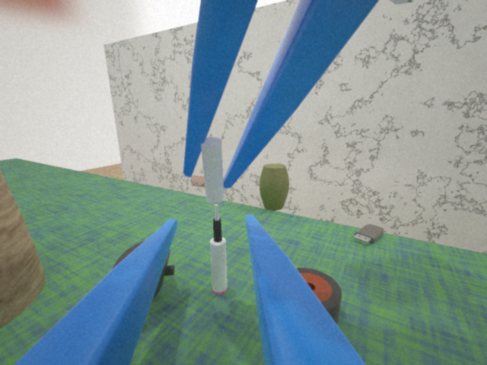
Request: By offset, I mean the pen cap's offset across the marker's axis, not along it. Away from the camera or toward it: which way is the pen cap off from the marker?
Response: toward
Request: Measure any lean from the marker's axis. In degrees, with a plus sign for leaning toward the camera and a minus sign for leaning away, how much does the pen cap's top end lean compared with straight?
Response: +20°
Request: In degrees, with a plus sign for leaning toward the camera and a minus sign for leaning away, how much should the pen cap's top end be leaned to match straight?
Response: -20°
